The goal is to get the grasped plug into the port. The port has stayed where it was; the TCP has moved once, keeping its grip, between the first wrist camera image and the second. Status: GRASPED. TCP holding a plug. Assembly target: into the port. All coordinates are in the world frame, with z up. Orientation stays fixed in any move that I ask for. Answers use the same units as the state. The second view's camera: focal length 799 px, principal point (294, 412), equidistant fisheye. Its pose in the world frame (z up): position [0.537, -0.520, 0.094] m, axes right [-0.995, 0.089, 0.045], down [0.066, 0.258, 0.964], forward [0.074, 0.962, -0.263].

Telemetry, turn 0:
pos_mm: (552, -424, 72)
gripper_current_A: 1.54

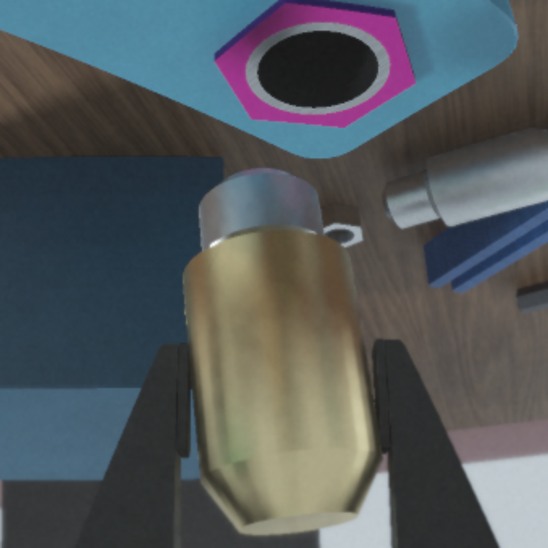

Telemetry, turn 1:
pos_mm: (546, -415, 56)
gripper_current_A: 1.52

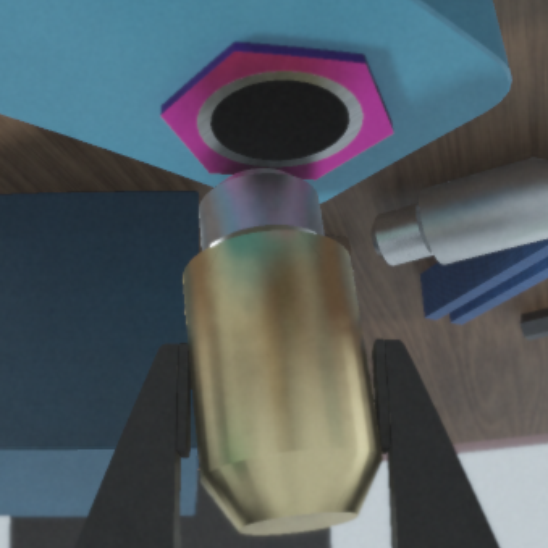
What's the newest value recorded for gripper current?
1.52 A

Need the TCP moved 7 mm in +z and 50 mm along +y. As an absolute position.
(546, -365, 63)
